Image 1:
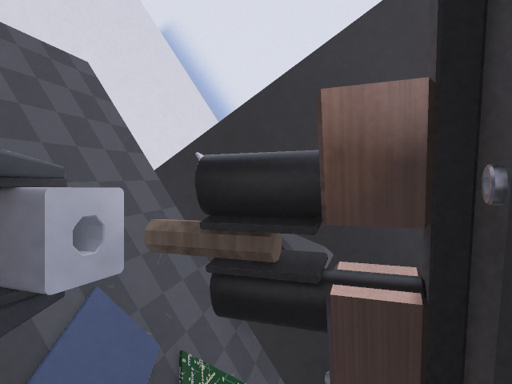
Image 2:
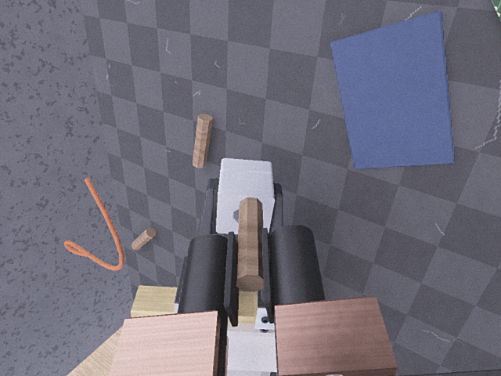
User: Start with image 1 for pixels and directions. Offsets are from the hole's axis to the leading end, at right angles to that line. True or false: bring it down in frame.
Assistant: True

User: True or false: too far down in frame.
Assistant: False

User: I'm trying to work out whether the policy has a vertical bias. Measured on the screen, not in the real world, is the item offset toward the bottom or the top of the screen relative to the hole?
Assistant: Top

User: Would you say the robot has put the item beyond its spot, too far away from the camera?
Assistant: Yes

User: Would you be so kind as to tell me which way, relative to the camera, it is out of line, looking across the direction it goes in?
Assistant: Away from the camera

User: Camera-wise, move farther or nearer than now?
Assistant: Nearer
